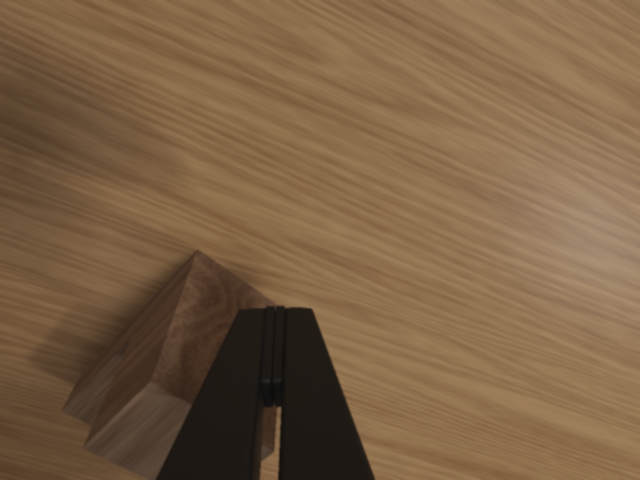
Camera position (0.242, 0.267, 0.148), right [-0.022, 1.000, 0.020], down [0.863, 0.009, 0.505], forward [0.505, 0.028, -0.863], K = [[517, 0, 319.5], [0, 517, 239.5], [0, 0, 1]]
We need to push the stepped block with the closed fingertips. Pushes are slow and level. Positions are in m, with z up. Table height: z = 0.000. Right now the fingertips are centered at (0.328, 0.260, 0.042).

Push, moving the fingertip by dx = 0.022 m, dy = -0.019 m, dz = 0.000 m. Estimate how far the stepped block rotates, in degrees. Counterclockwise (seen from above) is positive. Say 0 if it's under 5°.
0

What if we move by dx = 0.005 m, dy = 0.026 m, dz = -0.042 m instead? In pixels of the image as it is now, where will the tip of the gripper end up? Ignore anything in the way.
(361, 254)
